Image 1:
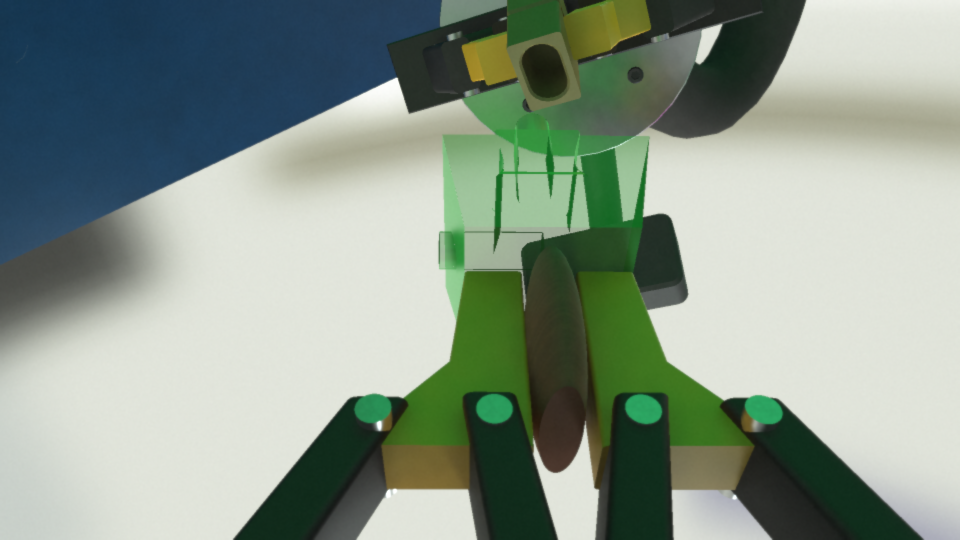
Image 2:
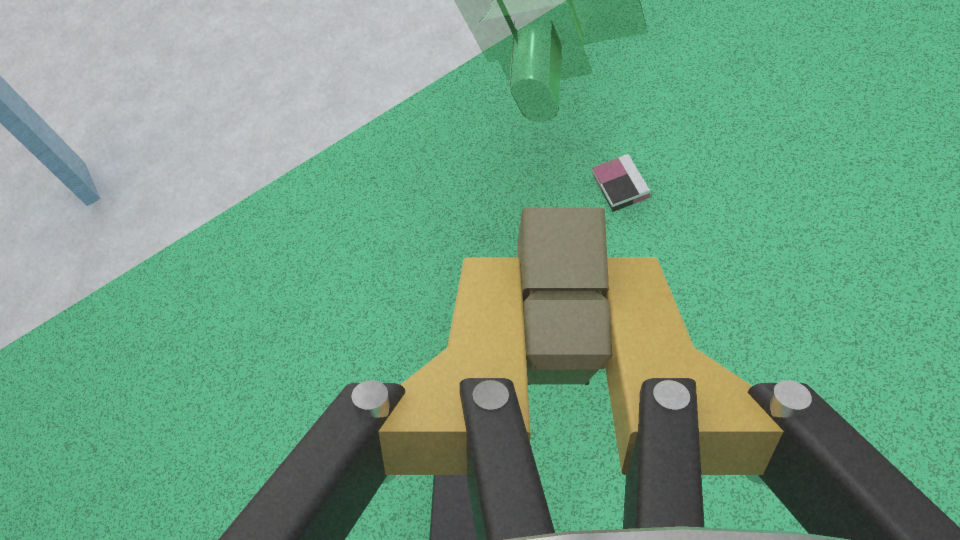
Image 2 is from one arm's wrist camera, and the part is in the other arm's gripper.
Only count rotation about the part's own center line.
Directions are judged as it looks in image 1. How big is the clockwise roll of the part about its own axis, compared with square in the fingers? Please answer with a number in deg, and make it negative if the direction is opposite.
0
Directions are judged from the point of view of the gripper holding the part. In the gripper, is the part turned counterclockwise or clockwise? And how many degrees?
0 deg
